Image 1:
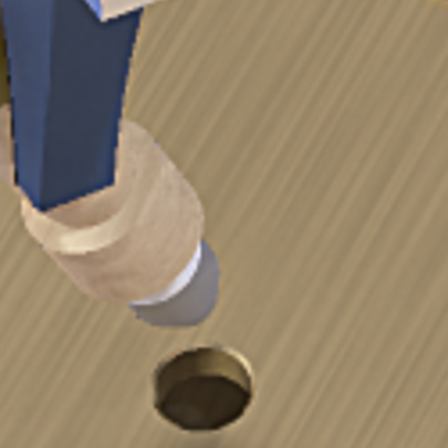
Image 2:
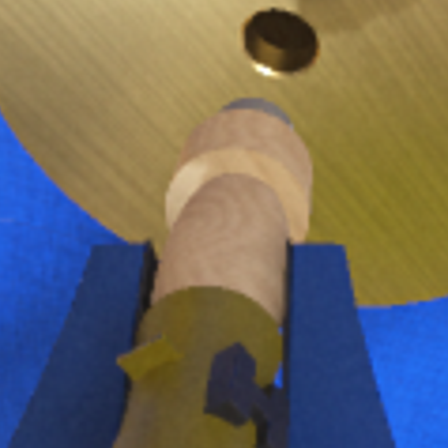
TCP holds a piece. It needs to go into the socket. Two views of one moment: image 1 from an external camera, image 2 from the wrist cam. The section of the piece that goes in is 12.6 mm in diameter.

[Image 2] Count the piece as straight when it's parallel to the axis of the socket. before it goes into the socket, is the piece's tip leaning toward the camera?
no

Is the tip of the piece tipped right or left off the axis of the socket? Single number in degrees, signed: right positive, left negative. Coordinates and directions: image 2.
-2

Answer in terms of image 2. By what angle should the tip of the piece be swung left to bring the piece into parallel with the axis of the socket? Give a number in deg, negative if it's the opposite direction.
-2

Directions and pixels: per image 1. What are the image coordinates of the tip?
(190, 301)

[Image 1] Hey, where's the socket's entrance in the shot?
(202, 386)

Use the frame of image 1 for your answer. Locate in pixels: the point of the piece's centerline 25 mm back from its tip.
(108, 205)

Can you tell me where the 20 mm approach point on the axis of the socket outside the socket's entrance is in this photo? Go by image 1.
(190, 304)

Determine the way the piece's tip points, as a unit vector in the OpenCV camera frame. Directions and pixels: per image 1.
[0.37, 0.37, 0.85]

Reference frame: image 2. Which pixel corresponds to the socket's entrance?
(279, 44)

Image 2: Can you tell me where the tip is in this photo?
(255, 123)

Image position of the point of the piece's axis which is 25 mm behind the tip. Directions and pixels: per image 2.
(241, 197)

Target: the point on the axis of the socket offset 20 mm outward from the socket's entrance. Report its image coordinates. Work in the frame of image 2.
(256, 121)

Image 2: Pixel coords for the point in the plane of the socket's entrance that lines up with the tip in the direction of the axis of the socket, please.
(279, 43)

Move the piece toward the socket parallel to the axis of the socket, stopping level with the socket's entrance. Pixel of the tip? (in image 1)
(202, 387)

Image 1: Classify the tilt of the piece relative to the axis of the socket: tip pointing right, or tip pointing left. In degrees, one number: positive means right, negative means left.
19

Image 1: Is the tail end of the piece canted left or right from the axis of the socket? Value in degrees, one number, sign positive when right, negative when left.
-19
